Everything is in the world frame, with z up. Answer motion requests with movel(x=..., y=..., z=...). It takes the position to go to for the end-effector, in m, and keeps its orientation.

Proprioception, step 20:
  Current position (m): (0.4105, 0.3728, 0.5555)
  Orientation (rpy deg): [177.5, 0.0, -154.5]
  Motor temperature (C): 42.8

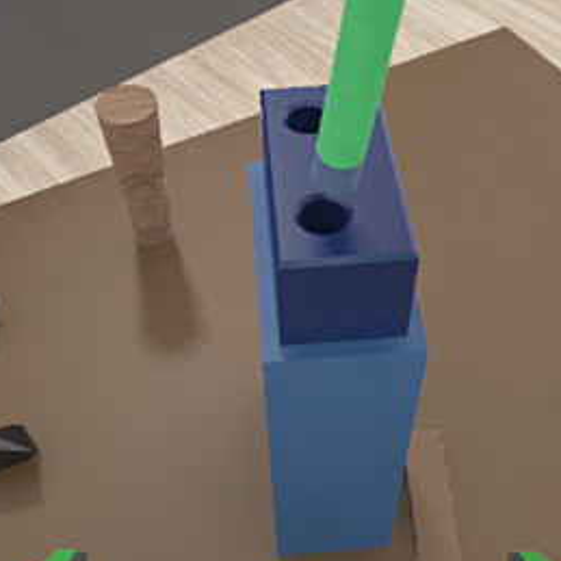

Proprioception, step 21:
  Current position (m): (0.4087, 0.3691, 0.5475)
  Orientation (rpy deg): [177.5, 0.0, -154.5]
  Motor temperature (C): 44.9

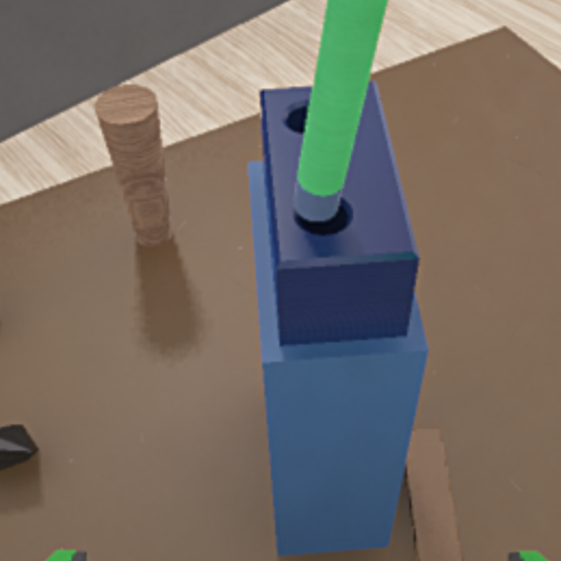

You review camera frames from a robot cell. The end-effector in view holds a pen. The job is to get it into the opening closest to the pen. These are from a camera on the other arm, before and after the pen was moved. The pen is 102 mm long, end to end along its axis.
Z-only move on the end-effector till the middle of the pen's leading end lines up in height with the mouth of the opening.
movel(x=0.4087, y=0.3691, z=0.5467)
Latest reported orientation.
[177.5, 0.0, -154.5]
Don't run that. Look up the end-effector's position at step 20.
(0.4105, 0.3728, 0.5555)
